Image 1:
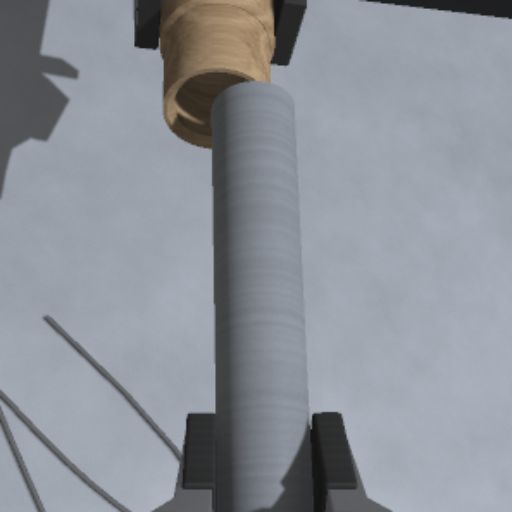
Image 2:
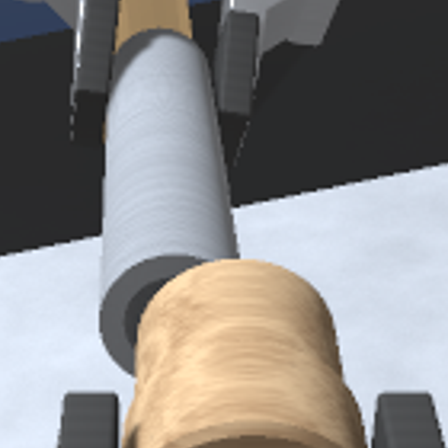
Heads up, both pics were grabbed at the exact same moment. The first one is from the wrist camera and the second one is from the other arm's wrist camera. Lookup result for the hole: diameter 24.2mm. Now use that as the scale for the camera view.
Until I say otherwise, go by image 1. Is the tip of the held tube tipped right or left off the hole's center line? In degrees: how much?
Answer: 1° left
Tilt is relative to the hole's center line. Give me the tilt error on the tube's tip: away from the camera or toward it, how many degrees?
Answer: Toward the camera, 5°
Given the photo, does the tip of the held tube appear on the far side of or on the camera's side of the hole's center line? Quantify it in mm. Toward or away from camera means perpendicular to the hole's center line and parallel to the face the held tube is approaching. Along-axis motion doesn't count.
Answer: 1 mm to the camera's side
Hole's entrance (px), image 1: [217, 111]
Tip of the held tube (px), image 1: [252, 110]
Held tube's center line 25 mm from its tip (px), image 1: [255, 191]
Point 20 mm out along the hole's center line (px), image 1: [217, 171]
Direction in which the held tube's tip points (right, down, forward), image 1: [-0.02, -0.97, 0.25]
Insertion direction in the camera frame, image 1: [0.00, -0.94, 0.34]
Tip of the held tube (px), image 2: [174, 322]
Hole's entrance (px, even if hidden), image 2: [236, 344]
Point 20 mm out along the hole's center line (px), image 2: [231, 275]
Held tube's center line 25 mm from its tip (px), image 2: [169, 251]
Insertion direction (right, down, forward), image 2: [0.00, 0.61, -0.79]
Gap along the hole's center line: 1 mm
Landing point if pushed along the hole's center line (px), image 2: [174, 327]
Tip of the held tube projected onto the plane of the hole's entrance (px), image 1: [252, 106]
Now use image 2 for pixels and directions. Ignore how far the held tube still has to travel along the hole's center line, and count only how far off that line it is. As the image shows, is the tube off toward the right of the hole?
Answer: No
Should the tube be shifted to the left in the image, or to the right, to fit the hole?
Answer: It should be shifted to the right.
